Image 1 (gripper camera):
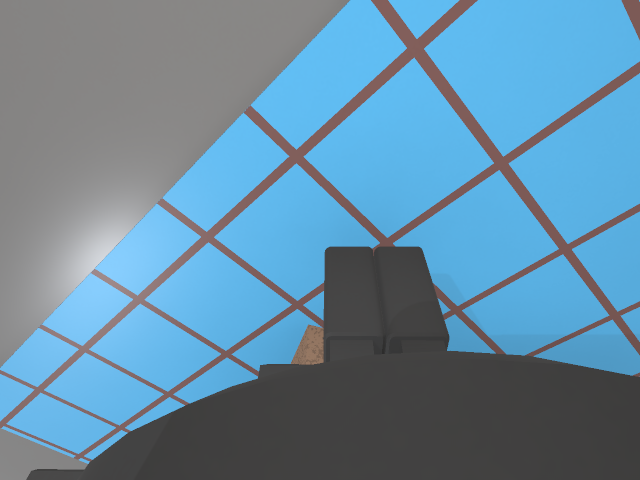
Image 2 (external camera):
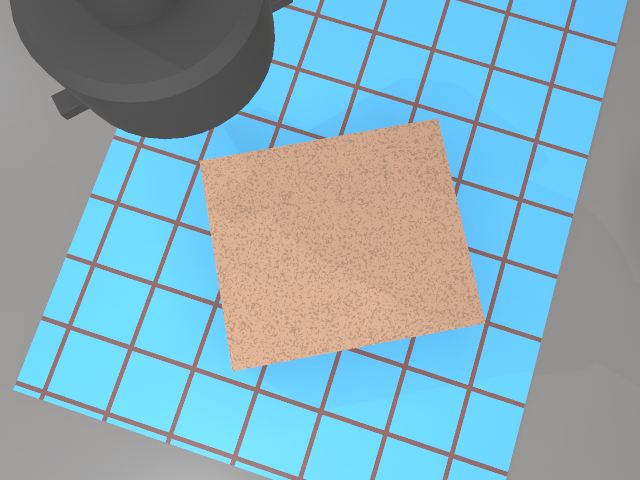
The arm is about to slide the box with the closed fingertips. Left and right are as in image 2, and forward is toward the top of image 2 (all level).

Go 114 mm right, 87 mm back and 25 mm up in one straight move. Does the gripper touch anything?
Yes.
